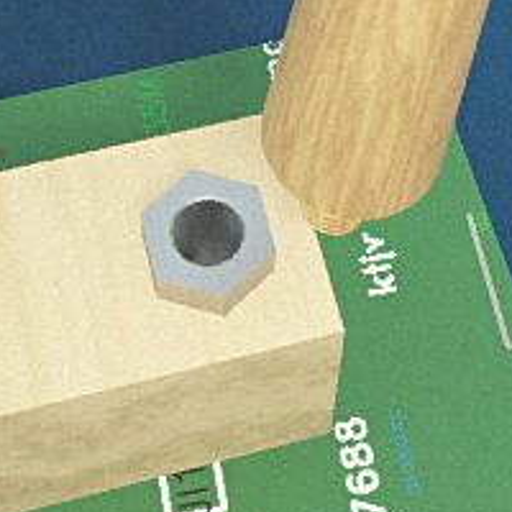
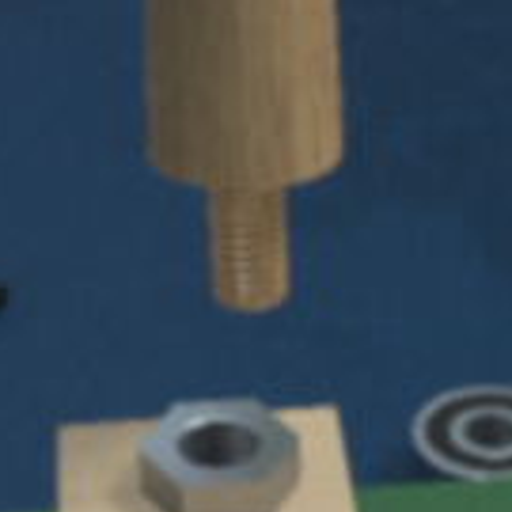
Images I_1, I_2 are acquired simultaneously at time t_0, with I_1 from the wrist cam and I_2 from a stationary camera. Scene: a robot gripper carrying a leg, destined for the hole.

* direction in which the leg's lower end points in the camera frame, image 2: [0.01, 0.84, 0.54]
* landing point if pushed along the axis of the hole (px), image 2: x=253, y=366
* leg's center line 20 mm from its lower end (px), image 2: x=245, y=154
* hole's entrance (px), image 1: x=207, y=231
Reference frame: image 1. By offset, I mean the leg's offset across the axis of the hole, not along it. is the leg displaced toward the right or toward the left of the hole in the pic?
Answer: toward the right
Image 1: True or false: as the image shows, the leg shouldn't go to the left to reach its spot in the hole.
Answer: False
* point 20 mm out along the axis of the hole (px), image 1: x=205, y=167
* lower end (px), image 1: x=332, y=205
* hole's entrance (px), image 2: x=218, y=441
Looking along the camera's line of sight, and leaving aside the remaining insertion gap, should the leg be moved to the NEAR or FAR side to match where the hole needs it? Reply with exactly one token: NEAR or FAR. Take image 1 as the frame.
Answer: FAR
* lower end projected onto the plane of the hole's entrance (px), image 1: x=328, y=239
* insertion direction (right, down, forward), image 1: [-0.03, 0.62, 0.79]
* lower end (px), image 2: x=250, y=294
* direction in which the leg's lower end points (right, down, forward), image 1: [-0.11, 0.62, 0.78]
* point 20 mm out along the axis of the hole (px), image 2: x=211, y=310
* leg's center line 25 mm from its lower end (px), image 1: x=357, y=117
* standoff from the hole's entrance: 11.4 mm
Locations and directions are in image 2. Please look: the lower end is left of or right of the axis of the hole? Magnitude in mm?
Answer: right, 5.1 mm
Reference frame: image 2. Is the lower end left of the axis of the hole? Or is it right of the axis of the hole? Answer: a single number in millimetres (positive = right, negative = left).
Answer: 5.1
